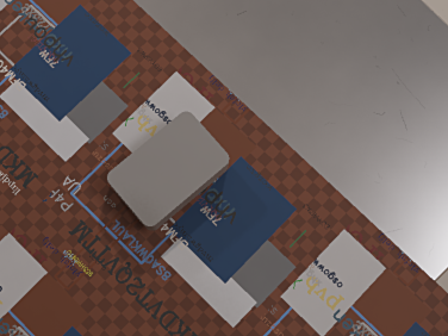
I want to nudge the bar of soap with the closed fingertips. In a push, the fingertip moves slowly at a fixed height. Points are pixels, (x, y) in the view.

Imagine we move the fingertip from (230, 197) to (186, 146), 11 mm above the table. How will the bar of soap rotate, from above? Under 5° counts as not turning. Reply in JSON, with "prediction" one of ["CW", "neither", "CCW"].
{"prediction": "CCW"}
